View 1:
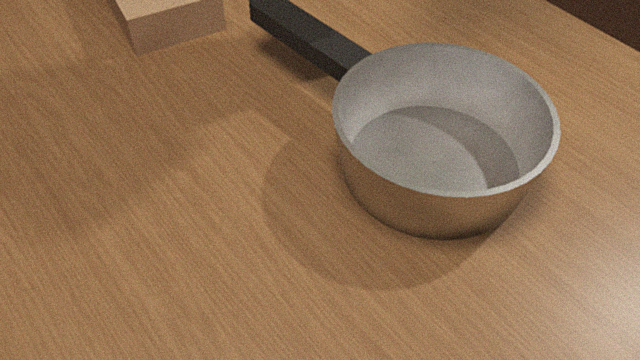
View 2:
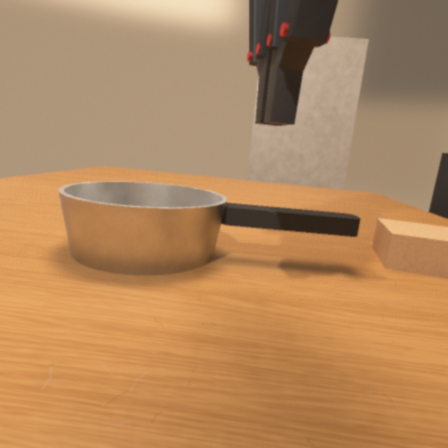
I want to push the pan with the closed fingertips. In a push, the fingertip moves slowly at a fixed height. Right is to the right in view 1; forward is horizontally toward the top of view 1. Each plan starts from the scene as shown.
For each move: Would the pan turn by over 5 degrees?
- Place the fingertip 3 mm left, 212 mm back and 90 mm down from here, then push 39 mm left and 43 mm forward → Yes.
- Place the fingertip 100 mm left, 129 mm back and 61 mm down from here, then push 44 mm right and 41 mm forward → Yes.
